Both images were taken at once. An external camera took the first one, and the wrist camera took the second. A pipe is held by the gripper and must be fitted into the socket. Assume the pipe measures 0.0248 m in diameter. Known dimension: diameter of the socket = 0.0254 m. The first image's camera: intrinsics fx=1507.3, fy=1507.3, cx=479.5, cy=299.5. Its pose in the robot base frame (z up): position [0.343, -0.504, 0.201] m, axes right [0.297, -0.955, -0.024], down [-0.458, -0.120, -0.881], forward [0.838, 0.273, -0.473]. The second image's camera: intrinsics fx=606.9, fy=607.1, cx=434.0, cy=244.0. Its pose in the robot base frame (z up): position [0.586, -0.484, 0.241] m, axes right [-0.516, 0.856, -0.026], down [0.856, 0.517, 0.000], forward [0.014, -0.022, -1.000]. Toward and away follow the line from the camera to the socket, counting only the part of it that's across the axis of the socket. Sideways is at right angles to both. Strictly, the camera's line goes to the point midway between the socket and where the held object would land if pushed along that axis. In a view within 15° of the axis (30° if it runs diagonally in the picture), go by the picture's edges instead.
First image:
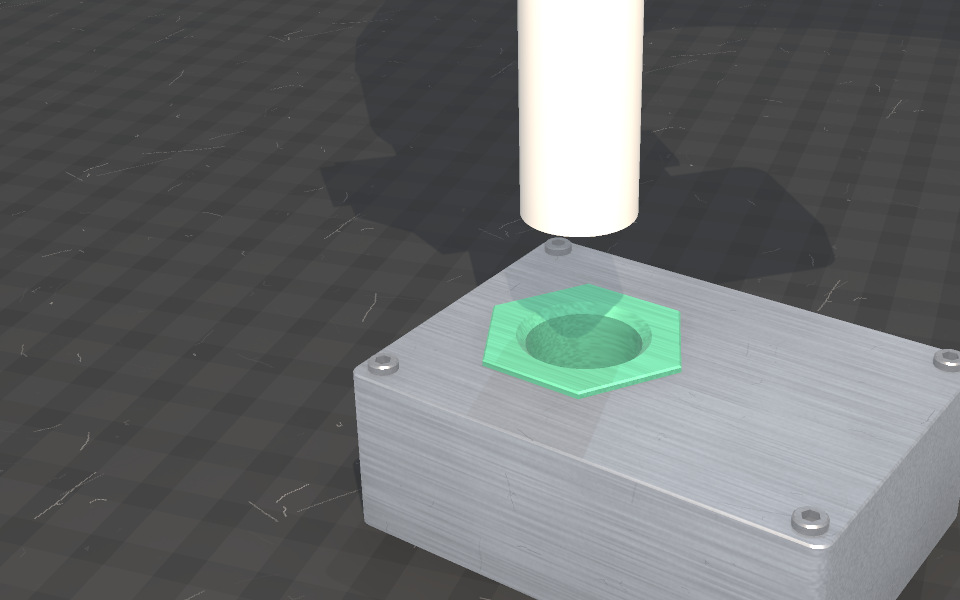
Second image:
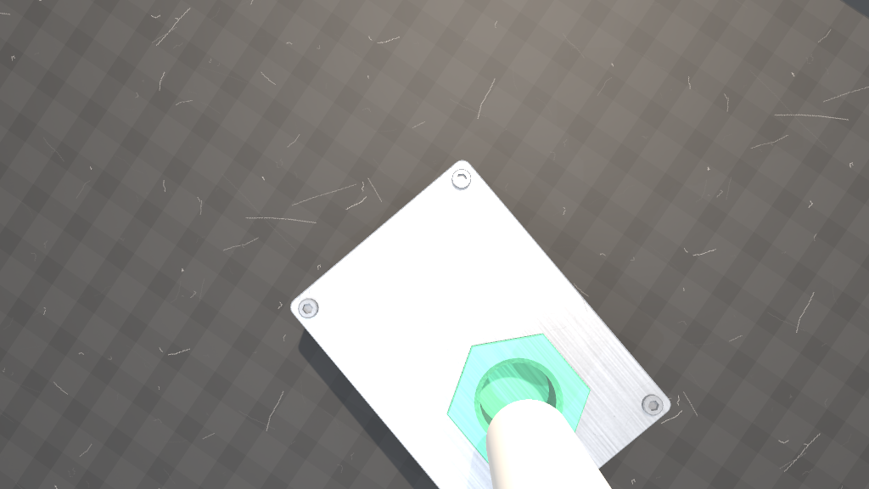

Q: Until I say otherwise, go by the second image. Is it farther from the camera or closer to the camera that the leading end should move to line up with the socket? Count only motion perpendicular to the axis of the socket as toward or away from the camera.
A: Closer
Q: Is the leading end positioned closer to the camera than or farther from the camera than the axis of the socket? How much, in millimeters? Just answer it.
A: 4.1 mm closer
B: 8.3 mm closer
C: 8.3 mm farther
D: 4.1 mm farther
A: D
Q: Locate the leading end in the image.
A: (529, 442)
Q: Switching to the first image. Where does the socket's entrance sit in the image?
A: (583, 334)
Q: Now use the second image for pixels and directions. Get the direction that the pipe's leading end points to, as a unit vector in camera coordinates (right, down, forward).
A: [0.03, 0.00, 1.00]
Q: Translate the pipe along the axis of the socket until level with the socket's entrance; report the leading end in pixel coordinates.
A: (518, 415)
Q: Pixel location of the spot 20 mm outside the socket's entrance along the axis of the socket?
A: (526, 420)
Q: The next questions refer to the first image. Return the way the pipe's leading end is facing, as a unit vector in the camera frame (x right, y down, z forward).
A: [0.02, 0.88, 0.47]
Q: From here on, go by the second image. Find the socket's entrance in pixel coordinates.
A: (518, 402)
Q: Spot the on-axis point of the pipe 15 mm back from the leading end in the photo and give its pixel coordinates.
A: (536, 461)
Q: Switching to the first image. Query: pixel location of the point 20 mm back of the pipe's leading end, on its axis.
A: (579, 122)
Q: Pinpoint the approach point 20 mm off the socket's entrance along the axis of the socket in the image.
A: (584, 251)
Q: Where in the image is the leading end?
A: (578, 211)
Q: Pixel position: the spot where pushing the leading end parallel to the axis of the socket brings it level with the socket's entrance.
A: (578, 324)
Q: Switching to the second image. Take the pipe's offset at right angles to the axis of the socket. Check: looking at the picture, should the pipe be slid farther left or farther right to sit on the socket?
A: Farther right
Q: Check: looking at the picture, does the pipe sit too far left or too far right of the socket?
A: Too far left
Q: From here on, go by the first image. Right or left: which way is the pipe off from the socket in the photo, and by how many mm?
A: Left, 1.2 mm
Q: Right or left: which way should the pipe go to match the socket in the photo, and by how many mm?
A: Right, 1.2 mm
